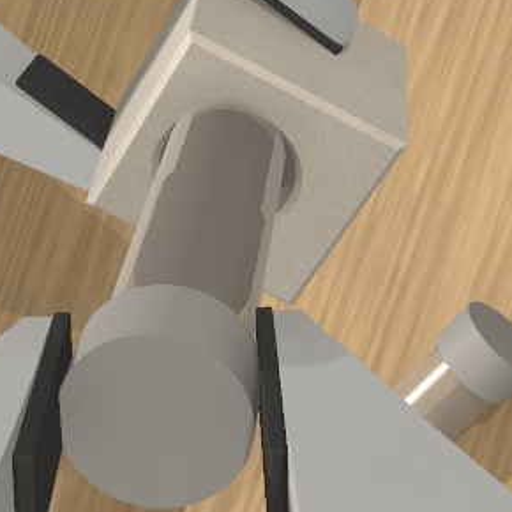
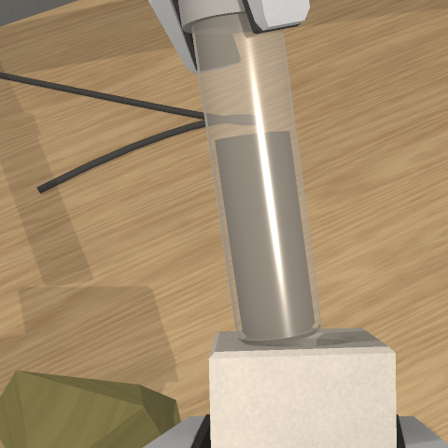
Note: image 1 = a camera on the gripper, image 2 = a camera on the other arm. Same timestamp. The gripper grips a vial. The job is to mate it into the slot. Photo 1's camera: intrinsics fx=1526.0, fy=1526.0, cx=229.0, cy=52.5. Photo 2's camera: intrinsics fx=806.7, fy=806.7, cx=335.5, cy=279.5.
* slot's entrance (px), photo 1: x=226, y=174
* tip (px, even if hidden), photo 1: x=227, y=151
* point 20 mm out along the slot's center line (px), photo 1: x=211, y=253
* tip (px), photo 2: x=280, y=335
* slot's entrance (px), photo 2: x=301, y=339
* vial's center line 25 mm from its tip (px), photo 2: x=262, y=208
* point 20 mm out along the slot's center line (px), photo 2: x=299, y=238
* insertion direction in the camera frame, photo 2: [0.02, 1.00, 0.05]
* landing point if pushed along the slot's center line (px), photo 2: x=280, y=341
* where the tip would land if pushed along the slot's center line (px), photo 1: x=227, y=146
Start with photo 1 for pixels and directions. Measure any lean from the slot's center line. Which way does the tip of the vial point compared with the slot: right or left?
Right
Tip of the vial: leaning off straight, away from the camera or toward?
Away
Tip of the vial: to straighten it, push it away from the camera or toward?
Toward
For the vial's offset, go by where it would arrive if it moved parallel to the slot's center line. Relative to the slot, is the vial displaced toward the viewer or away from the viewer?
Toward the viewer
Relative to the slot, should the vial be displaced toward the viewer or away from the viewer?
Away from the viewer
